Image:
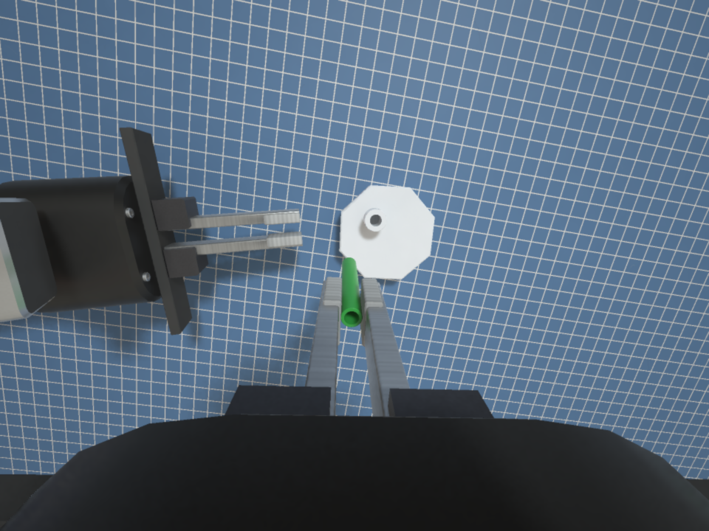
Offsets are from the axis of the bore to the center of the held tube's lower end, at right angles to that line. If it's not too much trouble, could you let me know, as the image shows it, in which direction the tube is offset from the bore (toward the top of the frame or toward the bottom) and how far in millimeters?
Toward the bottom of the frame, 18.5 mm
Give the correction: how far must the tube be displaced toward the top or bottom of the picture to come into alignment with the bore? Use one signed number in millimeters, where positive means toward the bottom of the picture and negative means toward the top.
-18.5 mm
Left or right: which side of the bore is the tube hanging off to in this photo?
left
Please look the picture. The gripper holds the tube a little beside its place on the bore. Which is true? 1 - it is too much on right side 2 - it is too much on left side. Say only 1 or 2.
2
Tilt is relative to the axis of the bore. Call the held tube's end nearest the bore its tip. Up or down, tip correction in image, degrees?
Down 5.2°
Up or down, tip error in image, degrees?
Up 5.2°
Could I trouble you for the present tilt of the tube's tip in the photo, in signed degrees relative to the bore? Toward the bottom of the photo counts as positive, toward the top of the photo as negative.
-5.2°
